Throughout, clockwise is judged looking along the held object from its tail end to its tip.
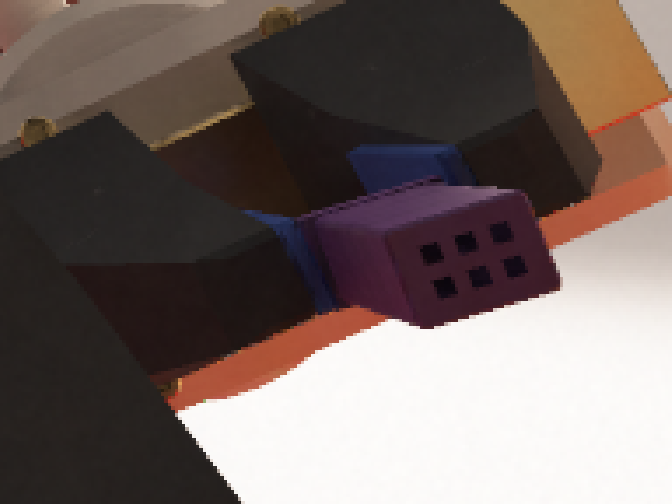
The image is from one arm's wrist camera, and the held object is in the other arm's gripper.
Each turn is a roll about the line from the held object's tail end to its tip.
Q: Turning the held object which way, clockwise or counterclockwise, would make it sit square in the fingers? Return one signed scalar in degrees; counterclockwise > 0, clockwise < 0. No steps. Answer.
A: -7
